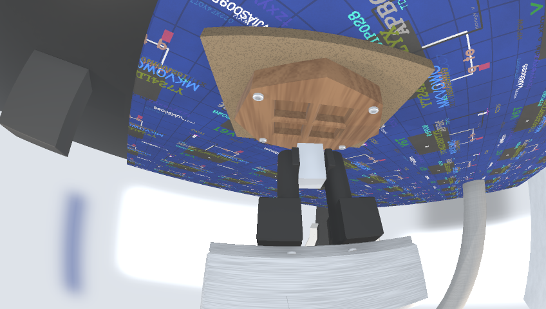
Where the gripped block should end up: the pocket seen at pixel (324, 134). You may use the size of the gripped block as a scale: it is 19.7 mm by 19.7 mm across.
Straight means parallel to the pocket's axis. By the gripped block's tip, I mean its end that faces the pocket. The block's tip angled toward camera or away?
away
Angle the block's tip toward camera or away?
toward
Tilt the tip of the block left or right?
Right
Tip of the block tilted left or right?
Left
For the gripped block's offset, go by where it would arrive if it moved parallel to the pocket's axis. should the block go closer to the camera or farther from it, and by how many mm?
farther from the camera, 6.5 mm
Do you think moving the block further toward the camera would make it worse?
Yes
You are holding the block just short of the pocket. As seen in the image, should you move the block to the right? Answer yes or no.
Yes
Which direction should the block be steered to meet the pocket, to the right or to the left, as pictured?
It should be steered to the right.
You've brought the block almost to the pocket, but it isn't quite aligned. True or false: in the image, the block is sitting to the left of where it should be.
True
